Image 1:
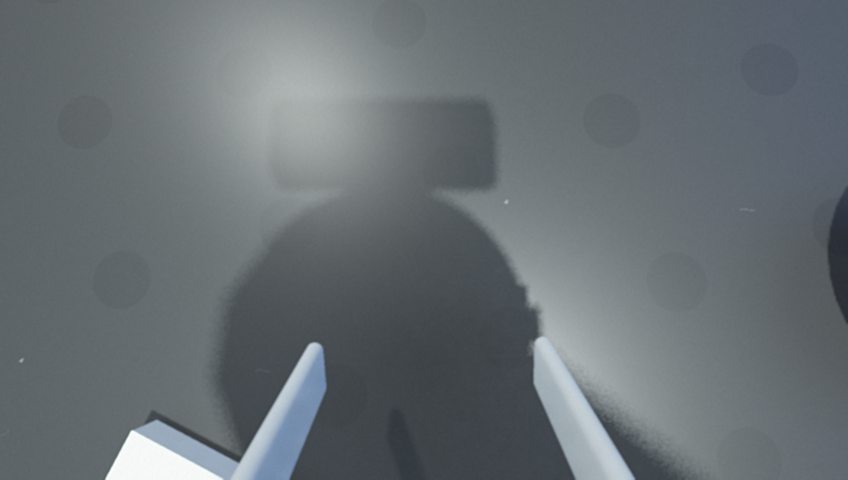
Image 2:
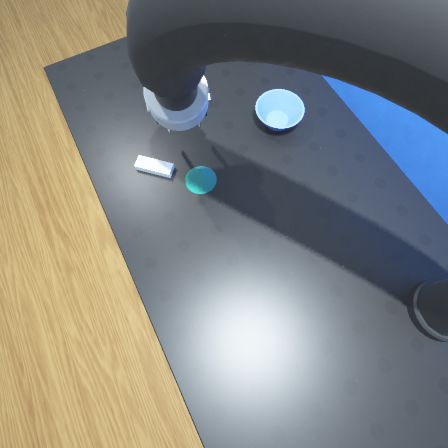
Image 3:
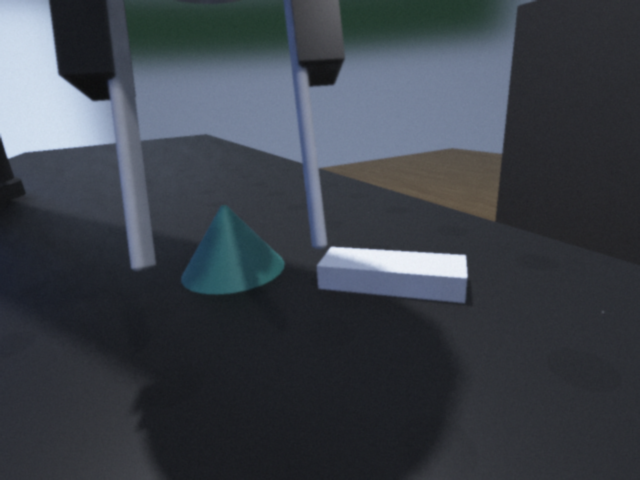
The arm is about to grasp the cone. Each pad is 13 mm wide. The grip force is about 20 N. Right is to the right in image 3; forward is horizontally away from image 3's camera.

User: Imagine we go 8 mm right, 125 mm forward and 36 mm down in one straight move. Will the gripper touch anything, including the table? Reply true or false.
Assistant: true
